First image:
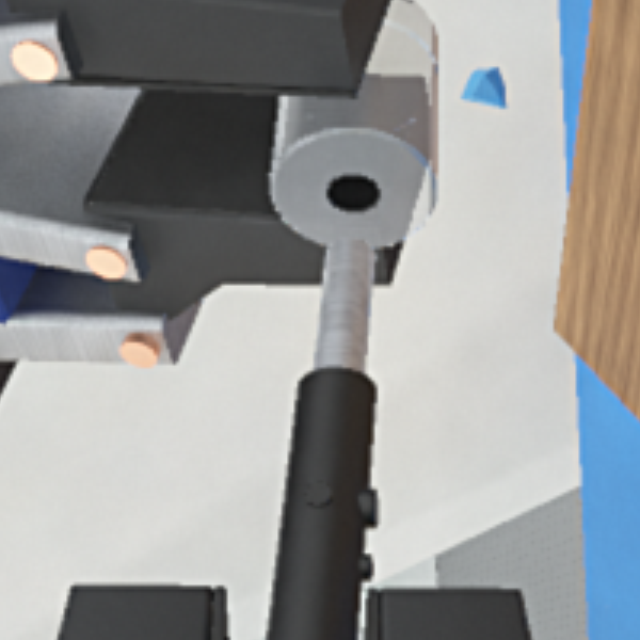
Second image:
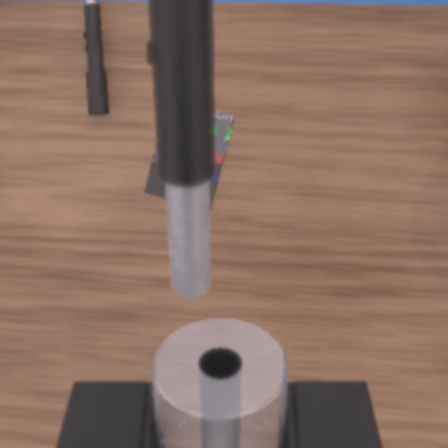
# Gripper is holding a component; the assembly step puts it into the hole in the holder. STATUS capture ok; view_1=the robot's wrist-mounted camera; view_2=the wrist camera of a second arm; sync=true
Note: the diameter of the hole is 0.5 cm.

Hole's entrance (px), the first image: (353, 193)
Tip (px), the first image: (350, 254)
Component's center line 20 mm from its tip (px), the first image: (332, 431)
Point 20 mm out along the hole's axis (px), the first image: (342, 350)
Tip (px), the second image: (191, 284)
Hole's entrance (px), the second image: (220, 363)
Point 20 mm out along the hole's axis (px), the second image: (220, 227)
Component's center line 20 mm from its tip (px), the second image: (185, 131)
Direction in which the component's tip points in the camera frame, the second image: [-0.01, 0.82, 0.57]
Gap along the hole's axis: 11.5 mm
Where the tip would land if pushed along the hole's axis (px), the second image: (193, 358)
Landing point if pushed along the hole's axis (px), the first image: (356, 168)
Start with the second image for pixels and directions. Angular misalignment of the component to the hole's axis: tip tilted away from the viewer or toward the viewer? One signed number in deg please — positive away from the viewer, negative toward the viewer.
1
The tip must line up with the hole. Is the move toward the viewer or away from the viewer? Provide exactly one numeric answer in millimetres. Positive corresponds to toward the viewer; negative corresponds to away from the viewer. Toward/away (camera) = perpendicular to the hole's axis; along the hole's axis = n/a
0.9
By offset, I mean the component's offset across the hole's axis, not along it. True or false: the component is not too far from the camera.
False
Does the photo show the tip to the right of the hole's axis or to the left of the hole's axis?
Left
